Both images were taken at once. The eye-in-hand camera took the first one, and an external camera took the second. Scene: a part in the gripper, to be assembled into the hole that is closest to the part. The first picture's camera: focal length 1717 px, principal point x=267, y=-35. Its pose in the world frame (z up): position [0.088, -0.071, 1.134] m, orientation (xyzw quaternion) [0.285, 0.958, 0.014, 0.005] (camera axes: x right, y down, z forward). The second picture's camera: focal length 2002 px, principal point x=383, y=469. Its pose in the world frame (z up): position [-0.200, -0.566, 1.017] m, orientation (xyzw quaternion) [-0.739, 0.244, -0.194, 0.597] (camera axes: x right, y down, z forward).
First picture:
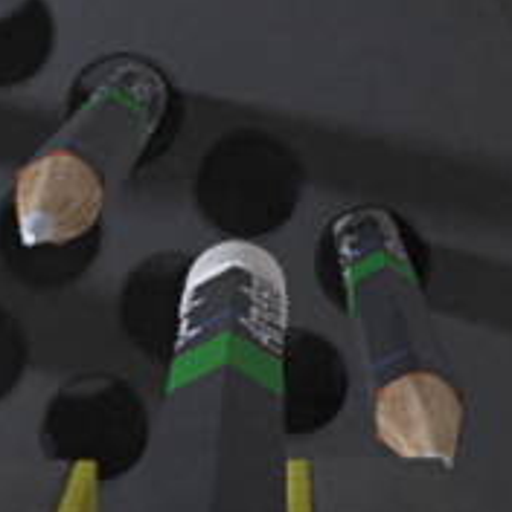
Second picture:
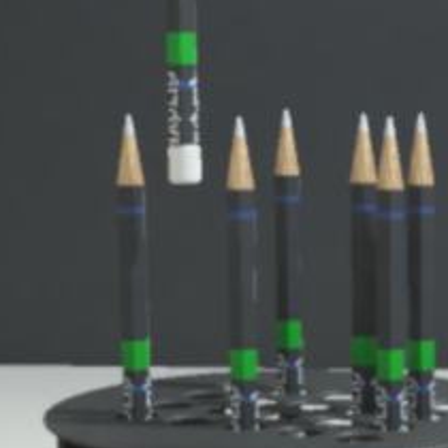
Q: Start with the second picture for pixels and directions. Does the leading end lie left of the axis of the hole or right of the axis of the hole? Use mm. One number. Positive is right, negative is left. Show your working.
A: Leading end at x=185, y=182, hole at x=190, y=419
Gap along the axis ≈ 72.5 mm
Pushed straight in, it lands at x=191, y=421
Its miss has a component of 0.7 px right
Scale that way ≈ 3.27 px/mm
Offset = 0.7 / 3.27 = 0.2 mm
Answer: 0.2

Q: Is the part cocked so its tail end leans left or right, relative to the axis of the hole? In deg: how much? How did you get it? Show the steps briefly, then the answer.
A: Leading end at x=185, y=182
50 mm back along its center line: x=180, y=11
If it were straight, that would be at x=180, y=11
The difference has a component of 0.0 px right
At about 3.42 px/mm, that's 0.0 / 3.42 = 0.0 mm
Its tail end leans asin(0.0 / 50) = 0° that way
Answer: 0°

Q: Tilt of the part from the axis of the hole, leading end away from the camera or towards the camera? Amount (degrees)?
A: 0°

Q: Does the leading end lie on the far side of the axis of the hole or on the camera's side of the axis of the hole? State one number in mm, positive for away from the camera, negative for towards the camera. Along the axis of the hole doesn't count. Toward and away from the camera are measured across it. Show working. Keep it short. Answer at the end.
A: Leading end at x=185, y=182, hole at x=190, y=419
Gap along the axis ≈ 72.5 mm
Pushed straight in, it lands at x=191, y=421
Its miss has a component of 1.2 px towards the camera
Scale that way ≈ 0.61 px/mm
Offset = 1.2 / 0.61 = 2.0 mm
Answer: -2.0
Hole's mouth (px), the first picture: x=248, y=186
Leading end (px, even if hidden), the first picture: x=236, y=288
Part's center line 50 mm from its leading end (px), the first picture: x=221, y=457
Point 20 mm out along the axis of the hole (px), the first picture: x=247, y=212
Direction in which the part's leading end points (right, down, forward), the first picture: [0.00, -0.03, 1.00]
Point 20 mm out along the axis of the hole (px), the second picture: x=188, y=355
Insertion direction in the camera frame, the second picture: [0.00, 0.98, 0.21]
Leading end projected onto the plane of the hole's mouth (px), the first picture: x=246, y=172

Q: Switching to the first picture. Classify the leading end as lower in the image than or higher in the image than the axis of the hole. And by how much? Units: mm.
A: Higher, 2.0 mm

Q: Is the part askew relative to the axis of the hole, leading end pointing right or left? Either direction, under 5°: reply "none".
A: none
